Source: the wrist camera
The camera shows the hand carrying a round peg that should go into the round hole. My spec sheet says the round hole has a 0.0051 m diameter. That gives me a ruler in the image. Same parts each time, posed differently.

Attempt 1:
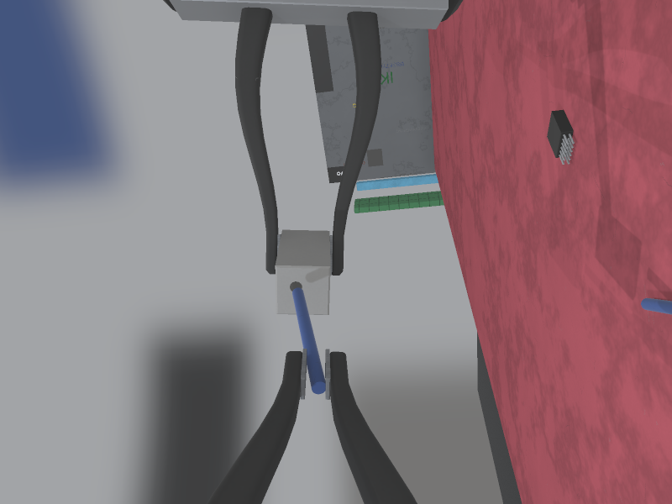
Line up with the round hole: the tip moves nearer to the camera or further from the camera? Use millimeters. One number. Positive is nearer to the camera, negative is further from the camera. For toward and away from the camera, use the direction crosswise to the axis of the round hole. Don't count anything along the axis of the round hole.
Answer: -1.5
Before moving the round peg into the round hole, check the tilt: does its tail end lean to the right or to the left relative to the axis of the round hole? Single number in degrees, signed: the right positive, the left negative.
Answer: 9
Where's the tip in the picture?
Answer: x=297, y=292
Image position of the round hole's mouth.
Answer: x=296, y=287
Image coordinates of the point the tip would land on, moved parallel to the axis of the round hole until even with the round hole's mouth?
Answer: x=298, y=284
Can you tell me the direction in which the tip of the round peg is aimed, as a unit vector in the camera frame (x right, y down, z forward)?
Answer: [-0.17, -0.40, 0.90]
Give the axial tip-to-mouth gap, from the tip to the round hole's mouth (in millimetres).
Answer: 7.3 mm

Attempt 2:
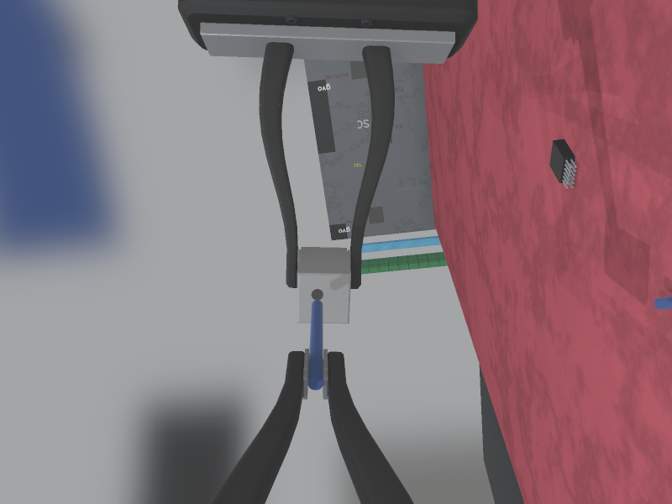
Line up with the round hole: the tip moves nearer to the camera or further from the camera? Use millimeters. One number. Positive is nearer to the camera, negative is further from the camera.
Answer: 0.0
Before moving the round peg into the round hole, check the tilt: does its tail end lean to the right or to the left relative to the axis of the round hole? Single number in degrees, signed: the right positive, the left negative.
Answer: 0
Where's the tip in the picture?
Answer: x=317, y=305
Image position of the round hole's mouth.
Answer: x=317, y=294
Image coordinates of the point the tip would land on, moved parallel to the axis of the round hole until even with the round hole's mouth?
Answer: x=317, y=294
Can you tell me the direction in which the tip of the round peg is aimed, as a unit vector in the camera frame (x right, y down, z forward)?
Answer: [-0.03, -0.29, 0.96]
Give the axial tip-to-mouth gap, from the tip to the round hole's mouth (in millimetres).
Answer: 11.1 mm

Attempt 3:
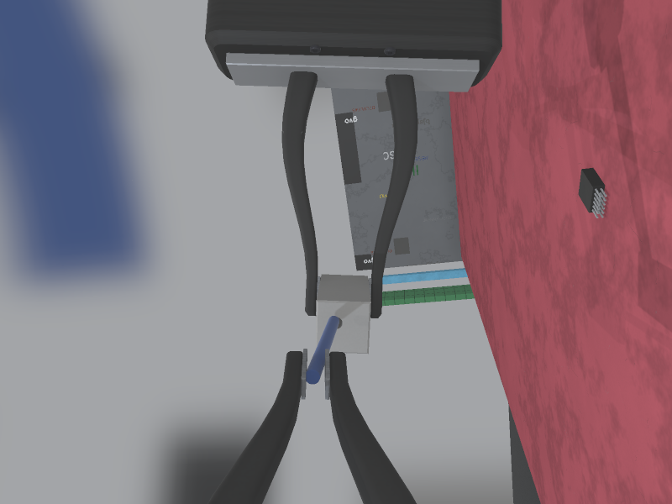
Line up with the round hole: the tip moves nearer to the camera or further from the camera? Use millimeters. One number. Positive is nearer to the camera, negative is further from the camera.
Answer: -2.3
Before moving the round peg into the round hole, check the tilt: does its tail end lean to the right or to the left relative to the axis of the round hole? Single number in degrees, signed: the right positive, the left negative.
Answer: -5
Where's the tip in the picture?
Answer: x=333, y=321
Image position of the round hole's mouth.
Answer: x=336, y=323
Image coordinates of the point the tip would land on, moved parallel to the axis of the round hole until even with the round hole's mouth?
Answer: x=334, y=317
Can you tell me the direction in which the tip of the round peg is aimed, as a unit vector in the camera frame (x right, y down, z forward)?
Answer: [0.10, -0.14, 0.98]
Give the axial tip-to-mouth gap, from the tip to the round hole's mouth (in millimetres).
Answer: 4.0 mm

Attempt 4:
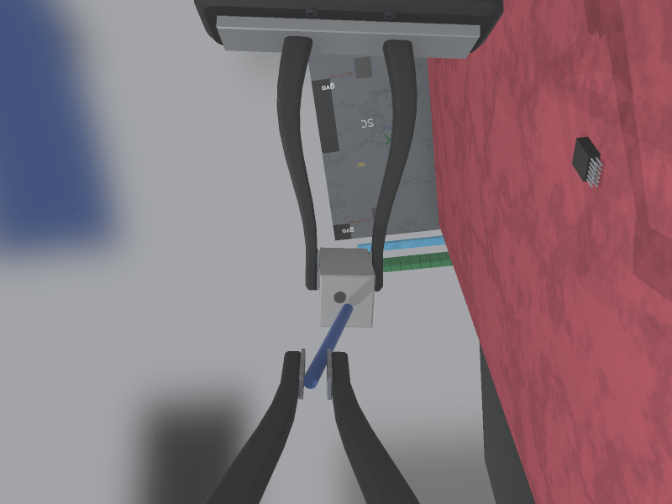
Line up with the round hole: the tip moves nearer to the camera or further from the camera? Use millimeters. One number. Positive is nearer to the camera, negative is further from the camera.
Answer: 3.3
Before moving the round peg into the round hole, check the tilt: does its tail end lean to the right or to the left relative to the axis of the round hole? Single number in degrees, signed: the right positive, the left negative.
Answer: -13
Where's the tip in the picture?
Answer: x=347, y=308
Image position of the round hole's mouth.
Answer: x=340, y=297
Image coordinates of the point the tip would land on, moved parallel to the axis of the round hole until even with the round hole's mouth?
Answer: x=346, y=304
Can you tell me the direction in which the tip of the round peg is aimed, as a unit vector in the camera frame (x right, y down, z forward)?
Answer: [0.21, -0.26, 0.94]
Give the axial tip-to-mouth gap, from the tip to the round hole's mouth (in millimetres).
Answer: 4.5 mm

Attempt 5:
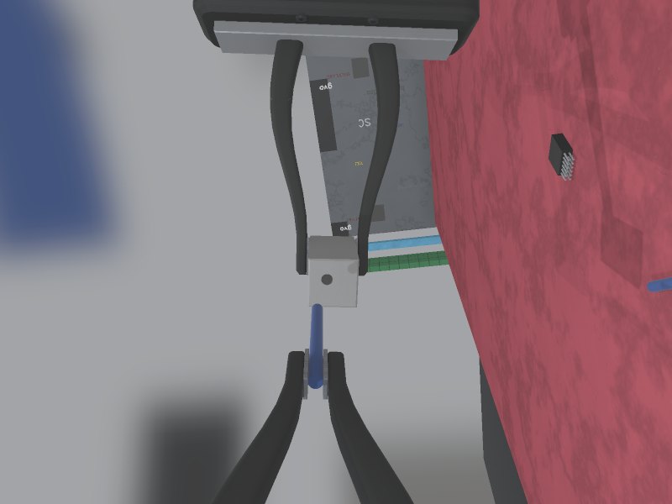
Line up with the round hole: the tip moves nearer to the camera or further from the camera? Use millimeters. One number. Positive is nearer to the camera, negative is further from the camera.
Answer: 3.9
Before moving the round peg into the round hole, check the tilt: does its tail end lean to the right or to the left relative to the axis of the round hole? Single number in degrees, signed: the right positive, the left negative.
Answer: 0
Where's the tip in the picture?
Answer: x=317, y=308
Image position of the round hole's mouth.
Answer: x=327, y=279
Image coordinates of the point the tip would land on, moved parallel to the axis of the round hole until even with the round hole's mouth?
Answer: x=317, y=288
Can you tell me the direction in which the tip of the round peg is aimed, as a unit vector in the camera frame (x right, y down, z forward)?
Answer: [-0.03, -0.25, 0.97]
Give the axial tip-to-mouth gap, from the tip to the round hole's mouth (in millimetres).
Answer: 23.0 mm

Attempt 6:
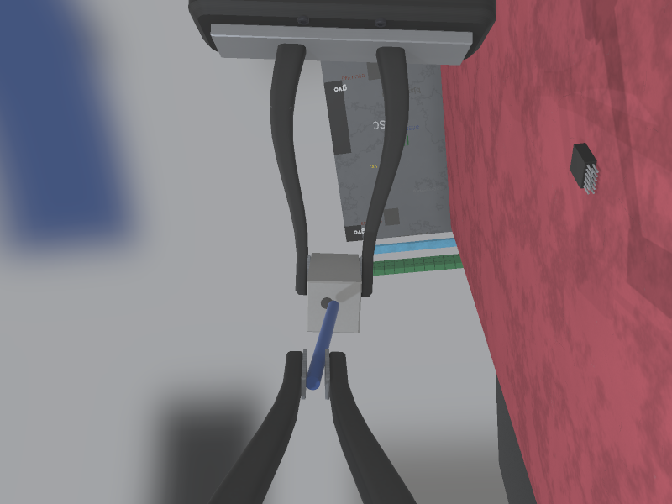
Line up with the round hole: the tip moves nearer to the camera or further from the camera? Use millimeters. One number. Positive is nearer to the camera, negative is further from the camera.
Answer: -1.0
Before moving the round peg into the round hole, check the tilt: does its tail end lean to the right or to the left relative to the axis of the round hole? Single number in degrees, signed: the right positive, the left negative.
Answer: -6
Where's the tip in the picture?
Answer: x=333, y=305
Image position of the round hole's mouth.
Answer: x=326, y=303
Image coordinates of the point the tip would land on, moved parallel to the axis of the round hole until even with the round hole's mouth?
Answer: x=333, y=301
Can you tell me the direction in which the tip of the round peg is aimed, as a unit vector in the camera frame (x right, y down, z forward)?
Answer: [0.10, -0.28, 0.95]
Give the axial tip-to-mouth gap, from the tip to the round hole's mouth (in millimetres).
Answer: 4.7 mm

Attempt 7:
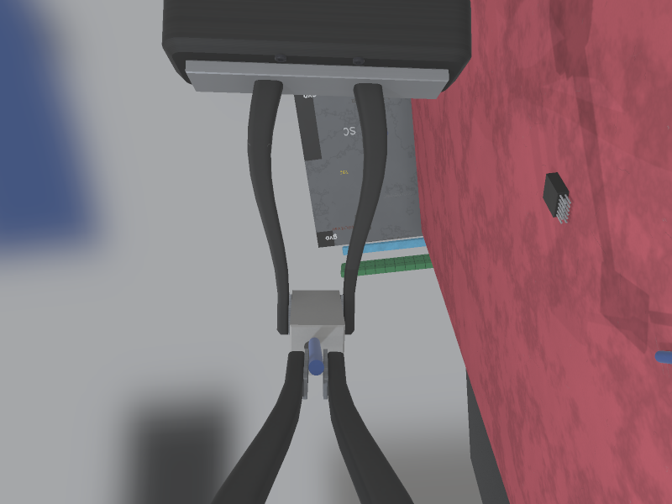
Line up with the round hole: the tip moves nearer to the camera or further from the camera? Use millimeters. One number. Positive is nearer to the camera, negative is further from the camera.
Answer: -2.3
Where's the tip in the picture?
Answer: x=314, y=343
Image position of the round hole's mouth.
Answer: x=310, y=346
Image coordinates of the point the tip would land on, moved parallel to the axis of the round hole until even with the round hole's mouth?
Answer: x=314, y=341
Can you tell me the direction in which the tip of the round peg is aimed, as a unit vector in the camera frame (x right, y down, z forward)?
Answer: [-0.05, 0.06, 1.00]
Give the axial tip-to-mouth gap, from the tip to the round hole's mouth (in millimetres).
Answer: 1.4 mm

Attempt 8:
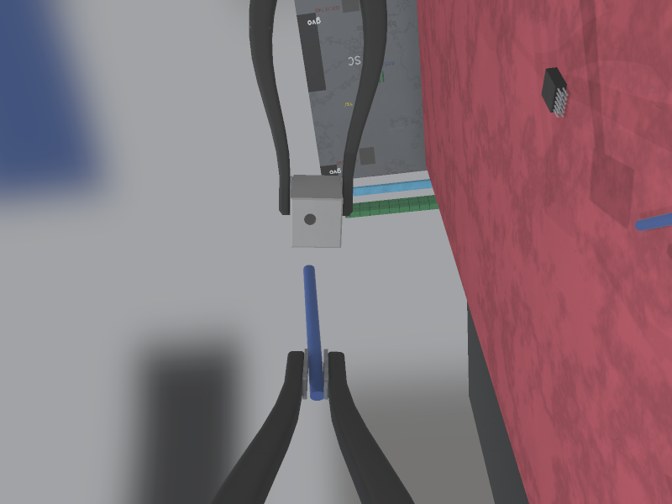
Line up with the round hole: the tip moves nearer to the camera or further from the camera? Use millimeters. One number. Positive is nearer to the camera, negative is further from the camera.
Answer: 9.9
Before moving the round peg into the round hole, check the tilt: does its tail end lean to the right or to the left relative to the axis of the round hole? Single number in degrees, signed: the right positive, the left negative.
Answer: 3
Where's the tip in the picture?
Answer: x=309, y=269
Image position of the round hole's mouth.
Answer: x=310, y=219
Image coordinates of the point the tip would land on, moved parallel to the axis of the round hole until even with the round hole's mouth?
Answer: x=309, y=241
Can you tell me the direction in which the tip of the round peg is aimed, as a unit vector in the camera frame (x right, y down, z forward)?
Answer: [-0.08, -0.61, 0.79]
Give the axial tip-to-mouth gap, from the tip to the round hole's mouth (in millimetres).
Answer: 29.0 mm
